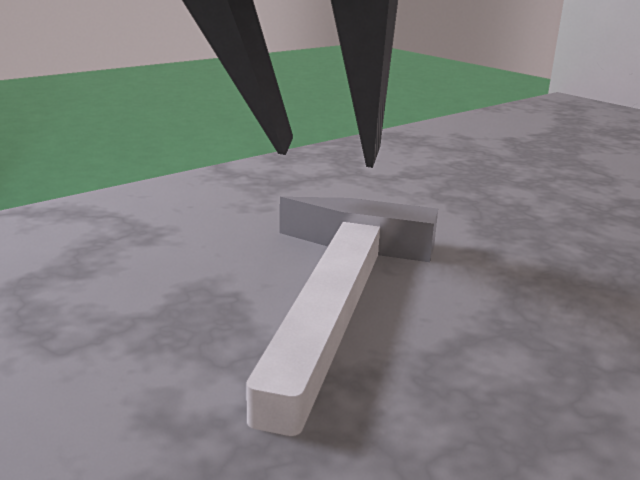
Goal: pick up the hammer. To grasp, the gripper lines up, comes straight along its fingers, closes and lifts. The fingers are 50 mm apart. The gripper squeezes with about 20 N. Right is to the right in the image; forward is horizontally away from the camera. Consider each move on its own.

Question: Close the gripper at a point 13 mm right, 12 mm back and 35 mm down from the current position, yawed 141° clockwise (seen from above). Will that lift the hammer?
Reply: No.

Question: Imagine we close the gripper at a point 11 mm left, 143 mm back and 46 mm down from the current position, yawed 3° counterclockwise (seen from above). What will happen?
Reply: It swings in the fingers, since they grip too far from its center of mass.

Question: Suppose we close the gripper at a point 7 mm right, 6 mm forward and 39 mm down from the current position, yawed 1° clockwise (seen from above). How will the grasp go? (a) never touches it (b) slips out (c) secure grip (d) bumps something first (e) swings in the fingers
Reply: d

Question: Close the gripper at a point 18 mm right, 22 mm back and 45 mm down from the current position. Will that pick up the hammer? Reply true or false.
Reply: true

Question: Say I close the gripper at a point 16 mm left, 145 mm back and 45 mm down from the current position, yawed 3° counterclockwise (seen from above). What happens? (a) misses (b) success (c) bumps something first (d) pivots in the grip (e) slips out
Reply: d

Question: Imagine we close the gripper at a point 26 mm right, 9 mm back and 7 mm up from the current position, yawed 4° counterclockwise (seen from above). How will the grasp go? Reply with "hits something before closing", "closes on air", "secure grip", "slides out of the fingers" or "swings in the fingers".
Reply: closes on air

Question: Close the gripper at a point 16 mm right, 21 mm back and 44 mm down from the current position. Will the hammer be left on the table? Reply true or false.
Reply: false

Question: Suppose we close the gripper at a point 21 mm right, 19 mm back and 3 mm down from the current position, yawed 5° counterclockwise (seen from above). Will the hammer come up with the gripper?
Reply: No.

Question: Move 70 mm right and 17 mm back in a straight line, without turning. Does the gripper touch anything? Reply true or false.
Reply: false
